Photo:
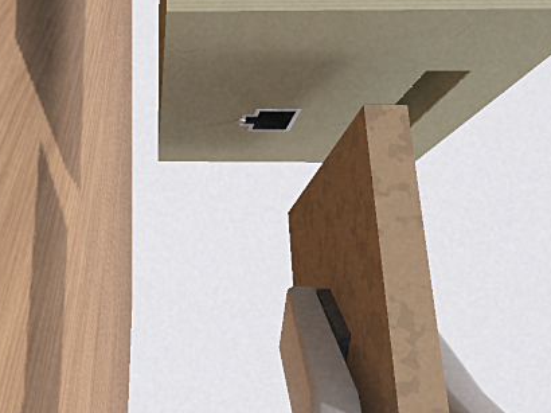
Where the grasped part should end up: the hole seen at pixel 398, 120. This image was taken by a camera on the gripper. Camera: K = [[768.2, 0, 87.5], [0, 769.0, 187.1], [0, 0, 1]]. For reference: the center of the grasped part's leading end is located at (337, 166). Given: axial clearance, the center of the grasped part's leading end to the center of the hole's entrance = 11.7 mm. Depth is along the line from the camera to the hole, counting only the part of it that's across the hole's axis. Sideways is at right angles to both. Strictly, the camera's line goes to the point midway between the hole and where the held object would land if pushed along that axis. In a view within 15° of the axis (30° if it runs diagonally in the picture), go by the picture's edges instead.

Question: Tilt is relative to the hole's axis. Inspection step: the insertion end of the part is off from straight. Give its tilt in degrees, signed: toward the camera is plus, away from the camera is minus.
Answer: -7°
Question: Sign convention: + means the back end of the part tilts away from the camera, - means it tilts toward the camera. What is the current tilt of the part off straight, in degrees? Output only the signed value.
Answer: -7
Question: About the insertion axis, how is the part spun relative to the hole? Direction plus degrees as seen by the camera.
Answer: CW 3°
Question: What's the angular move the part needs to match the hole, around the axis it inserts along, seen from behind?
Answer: 3 degrees counterclockwise
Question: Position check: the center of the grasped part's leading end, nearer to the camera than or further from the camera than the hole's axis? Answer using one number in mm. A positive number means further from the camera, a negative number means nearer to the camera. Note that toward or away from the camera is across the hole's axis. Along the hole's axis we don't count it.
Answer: -11.2
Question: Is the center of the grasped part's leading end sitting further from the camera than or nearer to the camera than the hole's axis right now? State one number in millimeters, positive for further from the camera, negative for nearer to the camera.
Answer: -11.2
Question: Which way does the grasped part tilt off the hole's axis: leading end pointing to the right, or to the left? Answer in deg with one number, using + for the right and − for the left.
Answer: -3
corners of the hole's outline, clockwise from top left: (427, 70), (471, 70), (378, 156), (347, 156)
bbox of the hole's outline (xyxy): [347, 70, 471, 156]
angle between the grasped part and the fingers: 43°
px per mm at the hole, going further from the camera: 1.5
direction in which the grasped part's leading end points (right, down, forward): [0.03, -0.93, 0.35]
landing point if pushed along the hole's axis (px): (334, 108)
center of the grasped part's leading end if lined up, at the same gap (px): (402, 177)
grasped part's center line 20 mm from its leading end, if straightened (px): (342, 273)
